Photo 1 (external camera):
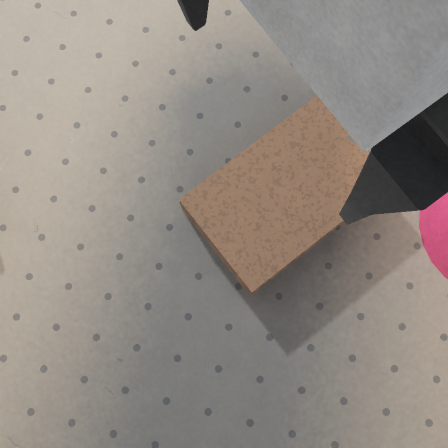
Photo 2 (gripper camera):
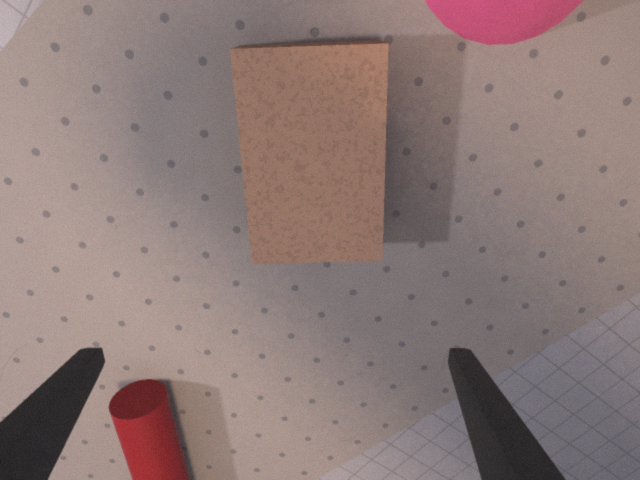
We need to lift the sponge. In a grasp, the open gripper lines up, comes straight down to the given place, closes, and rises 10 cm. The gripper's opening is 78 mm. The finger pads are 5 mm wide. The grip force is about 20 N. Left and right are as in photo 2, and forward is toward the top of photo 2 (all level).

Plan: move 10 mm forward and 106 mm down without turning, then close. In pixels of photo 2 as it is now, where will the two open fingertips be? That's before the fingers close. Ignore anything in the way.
[203, 173] and [389, 173]

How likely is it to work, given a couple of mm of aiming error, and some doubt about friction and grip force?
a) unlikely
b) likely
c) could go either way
c
